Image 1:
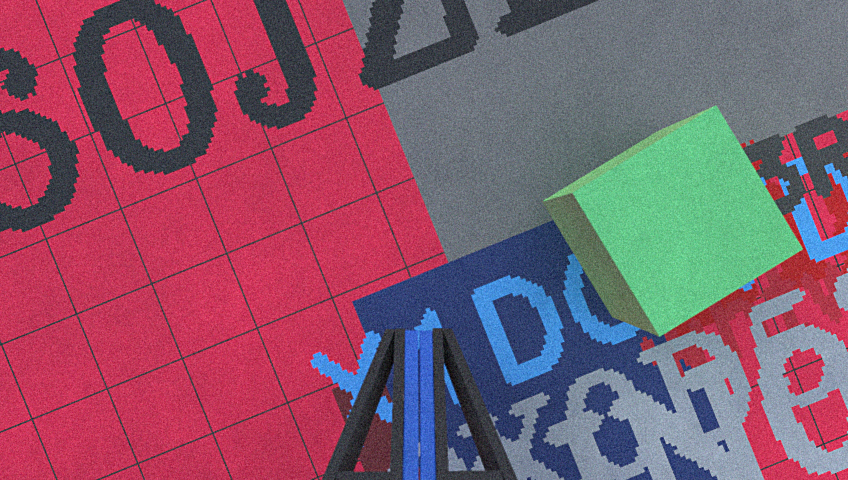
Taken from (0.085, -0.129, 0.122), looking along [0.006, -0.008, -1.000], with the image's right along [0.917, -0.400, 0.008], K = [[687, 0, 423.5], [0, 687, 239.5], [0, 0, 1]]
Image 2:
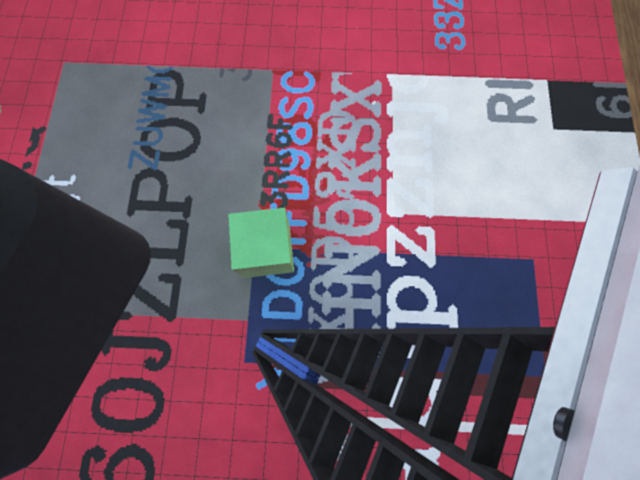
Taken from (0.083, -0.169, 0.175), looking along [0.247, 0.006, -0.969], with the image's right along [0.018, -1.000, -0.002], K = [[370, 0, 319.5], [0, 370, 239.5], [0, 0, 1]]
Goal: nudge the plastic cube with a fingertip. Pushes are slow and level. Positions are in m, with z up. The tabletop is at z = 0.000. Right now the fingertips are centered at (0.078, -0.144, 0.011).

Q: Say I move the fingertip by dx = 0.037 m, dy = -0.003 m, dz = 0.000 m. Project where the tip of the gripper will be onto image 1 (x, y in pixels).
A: (635, 268)

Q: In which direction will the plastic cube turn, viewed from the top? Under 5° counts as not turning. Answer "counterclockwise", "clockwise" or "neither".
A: counterclockwise

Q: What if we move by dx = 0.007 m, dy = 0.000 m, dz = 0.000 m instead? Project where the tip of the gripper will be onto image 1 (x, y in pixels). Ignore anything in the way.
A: (458, 325)

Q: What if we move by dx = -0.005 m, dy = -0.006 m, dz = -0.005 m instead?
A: (407, 384)
